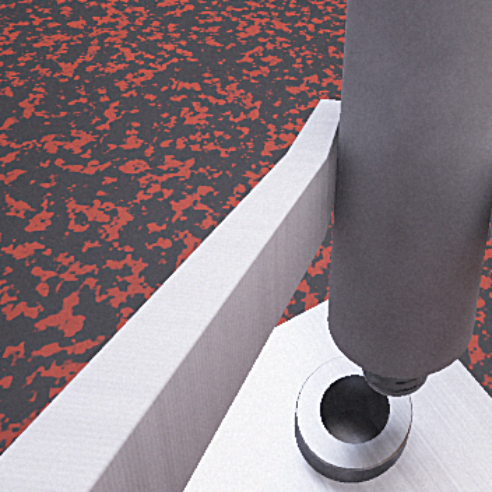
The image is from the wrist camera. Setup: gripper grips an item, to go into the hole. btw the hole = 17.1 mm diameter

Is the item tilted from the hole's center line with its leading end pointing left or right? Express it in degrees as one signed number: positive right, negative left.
+5
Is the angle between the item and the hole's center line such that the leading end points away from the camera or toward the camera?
Toward
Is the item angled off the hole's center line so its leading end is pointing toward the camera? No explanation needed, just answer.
Yes
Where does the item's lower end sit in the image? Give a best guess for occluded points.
(395, 367)
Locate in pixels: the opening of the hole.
(355, 407)
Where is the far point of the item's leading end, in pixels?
(400, 342)
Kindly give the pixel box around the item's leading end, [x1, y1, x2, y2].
[363, 341, 427, 396]
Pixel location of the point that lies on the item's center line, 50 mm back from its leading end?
(414, 189)
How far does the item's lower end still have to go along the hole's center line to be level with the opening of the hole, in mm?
18.0 mm
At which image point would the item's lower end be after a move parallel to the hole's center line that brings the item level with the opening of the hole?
(385, 410)
